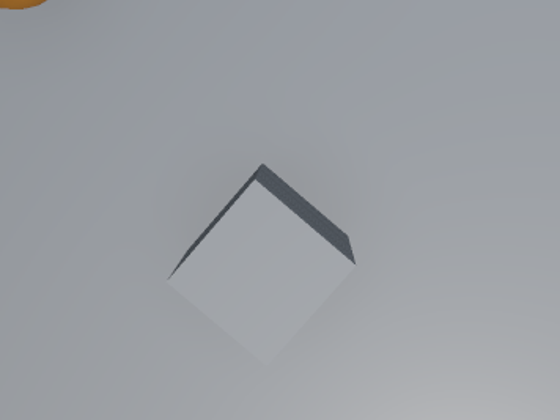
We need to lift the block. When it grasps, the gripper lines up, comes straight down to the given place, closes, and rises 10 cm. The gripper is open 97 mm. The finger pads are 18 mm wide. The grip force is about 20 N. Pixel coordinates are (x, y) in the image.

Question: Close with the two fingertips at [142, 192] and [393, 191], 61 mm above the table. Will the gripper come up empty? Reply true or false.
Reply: true
